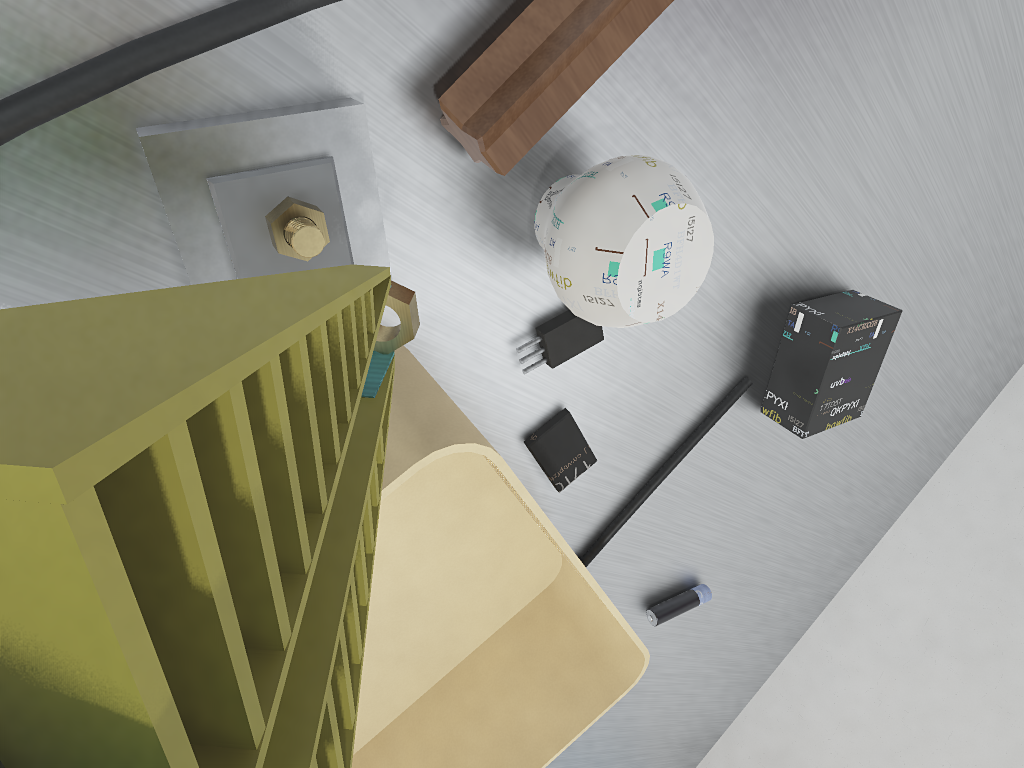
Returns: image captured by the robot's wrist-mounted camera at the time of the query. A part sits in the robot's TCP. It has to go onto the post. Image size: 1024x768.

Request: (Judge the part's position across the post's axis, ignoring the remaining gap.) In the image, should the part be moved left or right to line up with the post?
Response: Left

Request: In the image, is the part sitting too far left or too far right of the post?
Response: Right

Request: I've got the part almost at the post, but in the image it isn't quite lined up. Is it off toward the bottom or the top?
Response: bottom

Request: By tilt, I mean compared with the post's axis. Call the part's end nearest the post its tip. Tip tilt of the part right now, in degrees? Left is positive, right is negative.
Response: -32.9°

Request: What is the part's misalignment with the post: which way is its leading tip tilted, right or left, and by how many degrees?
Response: Right, 32.9 degrees

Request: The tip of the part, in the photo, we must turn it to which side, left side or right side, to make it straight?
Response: left
